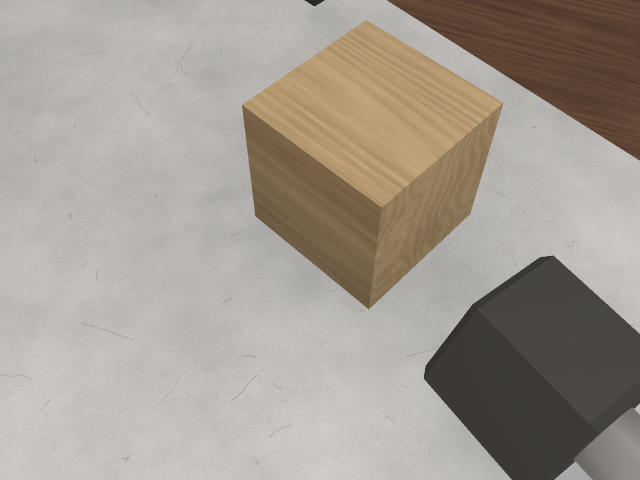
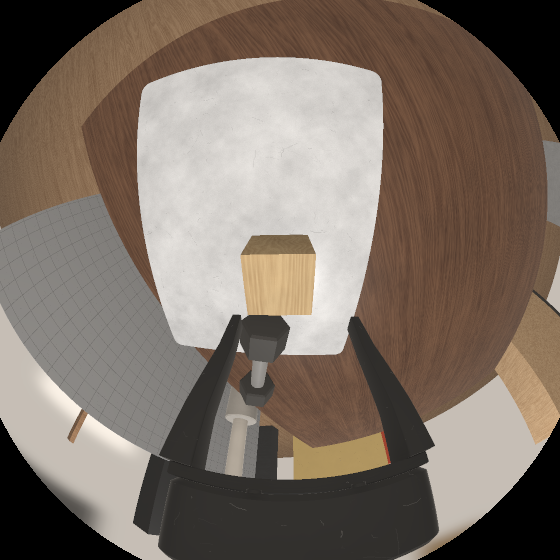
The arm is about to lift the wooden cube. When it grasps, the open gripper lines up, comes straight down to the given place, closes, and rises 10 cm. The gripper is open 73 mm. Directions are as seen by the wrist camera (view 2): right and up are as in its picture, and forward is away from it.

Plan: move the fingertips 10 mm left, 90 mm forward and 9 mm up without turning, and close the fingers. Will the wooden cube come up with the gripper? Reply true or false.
true

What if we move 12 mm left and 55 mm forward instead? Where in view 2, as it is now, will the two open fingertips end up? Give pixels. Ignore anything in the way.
(240, 309) and (317, 311)

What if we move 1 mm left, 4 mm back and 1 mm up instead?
(239, 321) and (350, 322)

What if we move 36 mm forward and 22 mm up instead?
(249, 287) and (335, 289)

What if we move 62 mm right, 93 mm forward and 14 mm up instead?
(311, 292) and (370, 293)

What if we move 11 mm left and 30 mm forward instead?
(235, 313) and (324, 316)

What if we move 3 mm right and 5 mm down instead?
(245, 328) and (352, 329)

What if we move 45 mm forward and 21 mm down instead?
(251, 334) and (331, 335)

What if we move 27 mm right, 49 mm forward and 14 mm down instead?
(281, 325) and (356, 325)
